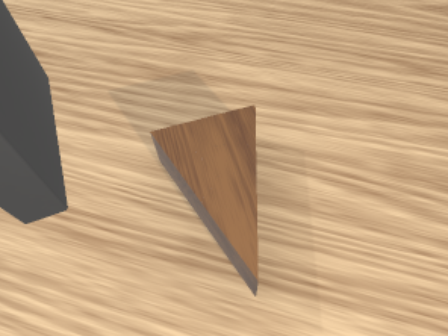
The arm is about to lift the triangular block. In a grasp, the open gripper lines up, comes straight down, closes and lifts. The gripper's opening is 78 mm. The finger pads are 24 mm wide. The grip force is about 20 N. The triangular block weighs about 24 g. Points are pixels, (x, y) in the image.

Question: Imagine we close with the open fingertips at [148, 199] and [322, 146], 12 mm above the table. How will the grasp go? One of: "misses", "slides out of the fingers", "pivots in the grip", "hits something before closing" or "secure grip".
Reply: secure grip
